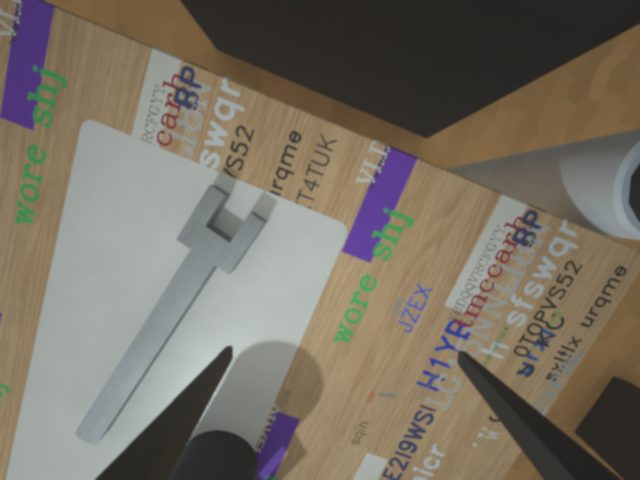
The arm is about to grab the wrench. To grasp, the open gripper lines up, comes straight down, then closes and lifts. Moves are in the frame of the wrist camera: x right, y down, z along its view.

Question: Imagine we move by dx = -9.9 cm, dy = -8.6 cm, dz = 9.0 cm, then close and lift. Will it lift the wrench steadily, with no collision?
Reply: No.

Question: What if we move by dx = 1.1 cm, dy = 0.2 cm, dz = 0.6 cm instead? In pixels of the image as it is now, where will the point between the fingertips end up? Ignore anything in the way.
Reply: (364, 352)

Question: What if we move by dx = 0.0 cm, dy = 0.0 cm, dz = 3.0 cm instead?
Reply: (339, 330)

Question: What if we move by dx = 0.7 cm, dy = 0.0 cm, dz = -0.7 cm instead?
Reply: (360, 360)

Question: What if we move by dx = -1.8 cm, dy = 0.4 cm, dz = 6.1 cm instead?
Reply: (310, 320)
